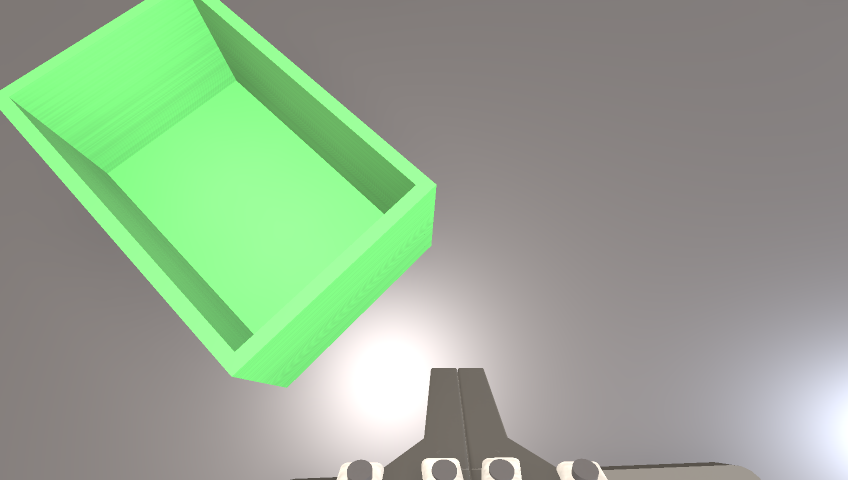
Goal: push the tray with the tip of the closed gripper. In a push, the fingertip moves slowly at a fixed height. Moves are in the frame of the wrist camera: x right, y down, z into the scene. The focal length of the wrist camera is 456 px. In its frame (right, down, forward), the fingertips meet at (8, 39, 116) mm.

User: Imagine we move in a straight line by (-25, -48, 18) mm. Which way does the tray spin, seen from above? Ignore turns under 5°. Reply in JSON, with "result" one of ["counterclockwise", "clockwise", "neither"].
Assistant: {"result": "counterclockwise"}
